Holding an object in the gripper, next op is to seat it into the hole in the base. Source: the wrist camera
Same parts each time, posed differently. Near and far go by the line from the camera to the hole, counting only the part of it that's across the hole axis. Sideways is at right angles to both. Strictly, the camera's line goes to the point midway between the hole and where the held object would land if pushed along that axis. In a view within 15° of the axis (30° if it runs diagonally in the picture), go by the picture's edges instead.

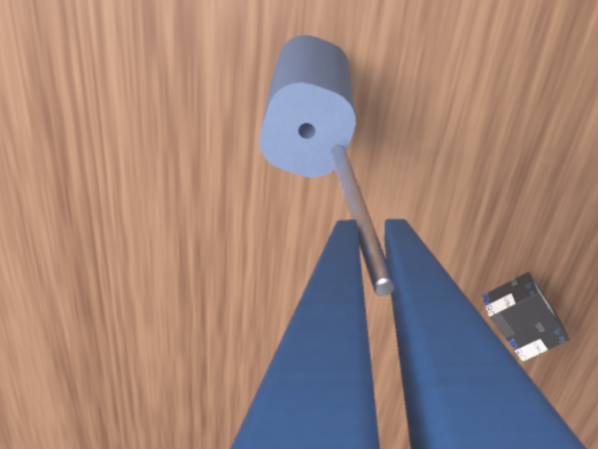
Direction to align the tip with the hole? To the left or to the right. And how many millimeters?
8 mm left
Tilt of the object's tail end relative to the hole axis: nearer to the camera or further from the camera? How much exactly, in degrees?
1° nearer

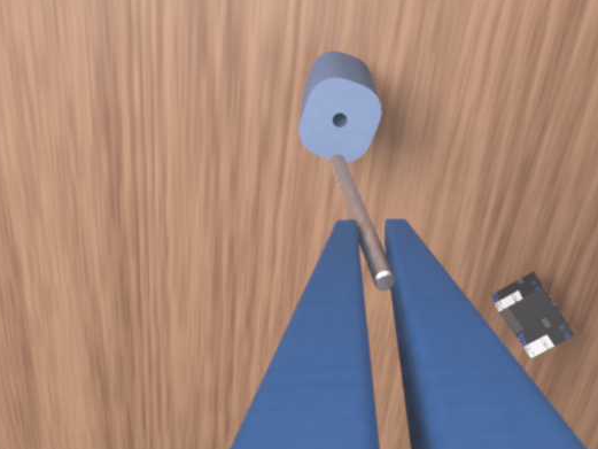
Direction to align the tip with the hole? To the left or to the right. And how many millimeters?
2 mm right
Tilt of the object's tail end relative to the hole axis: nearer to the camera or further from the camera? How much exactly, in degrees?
2° further

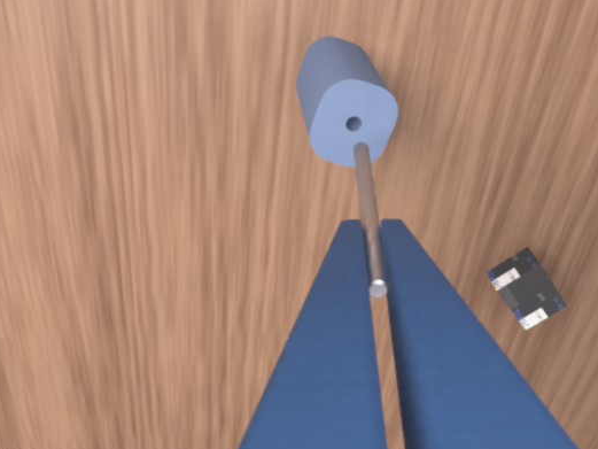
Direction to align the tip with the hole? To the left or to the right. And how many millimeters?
1 mm right

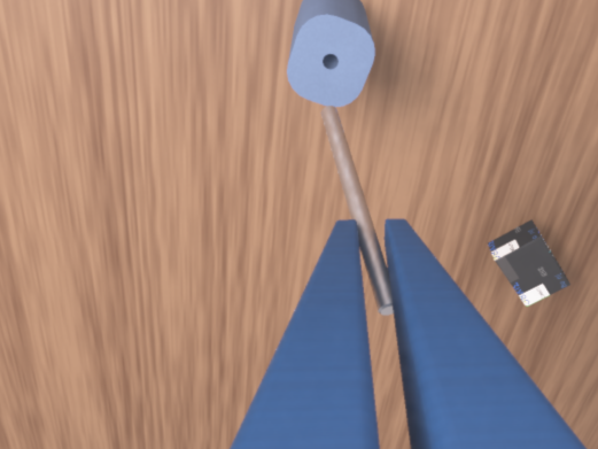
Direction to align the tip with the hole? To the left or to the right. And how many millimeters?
1 mm right
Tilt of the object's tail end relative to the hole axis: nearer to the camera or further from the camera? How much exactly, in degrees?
19° further

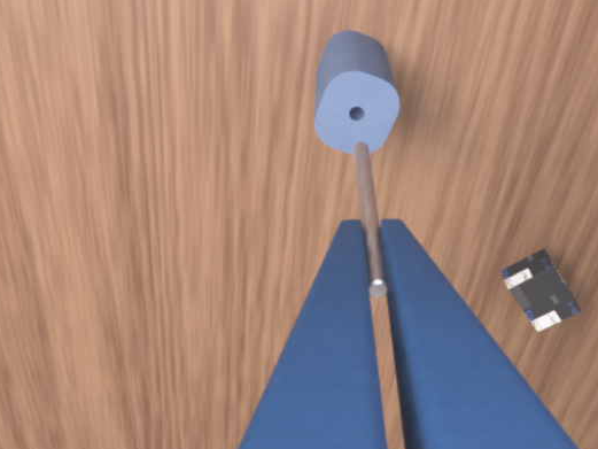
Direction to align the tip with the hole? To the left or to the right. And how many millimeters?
0 mm
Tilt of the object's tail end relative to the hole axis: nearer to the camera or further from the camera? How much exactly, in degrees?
0°

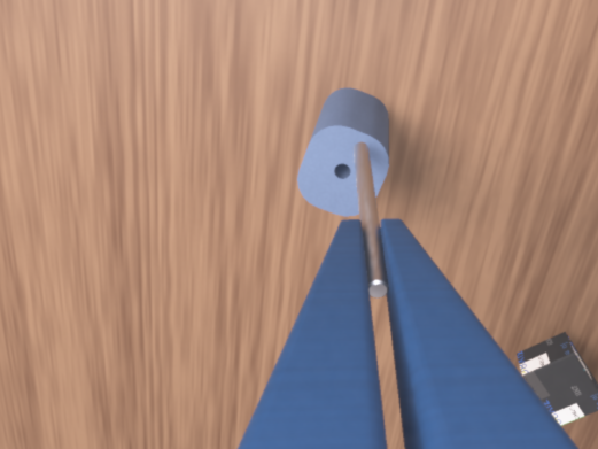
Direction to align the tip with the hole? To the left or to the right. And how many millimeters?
4 mm left
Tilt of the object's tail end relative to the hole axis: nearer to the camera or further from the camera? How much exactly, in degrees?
6° further

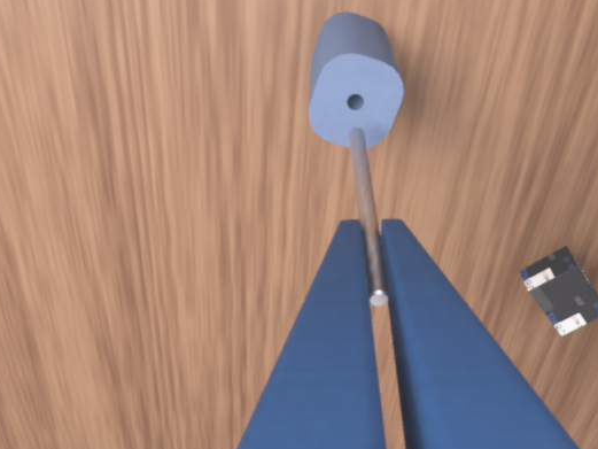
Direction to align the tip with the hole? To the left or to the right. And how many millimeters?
1 mm right
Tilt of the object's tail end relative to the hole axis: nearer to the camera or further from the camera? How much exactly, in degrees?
7° further
